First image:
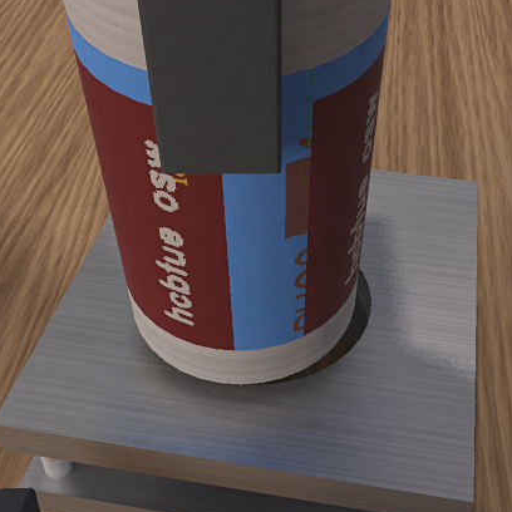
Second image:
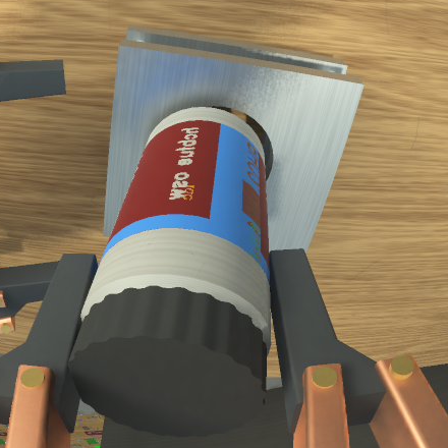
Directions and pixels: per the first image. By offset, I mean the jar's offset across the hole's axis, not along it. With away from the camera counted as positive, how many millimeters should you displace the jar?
3 mm

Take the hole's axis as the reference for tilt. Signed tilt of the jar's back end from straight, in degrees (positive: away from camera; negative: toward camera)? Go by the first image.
-6°

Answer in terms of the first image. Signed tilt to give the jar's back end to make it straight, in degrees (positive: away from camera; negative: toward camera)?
+6°

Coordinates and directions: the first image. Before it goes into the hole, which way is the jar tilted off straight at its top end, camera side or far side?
Camera side

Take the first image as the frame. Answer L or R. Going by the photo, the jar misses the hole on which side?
L
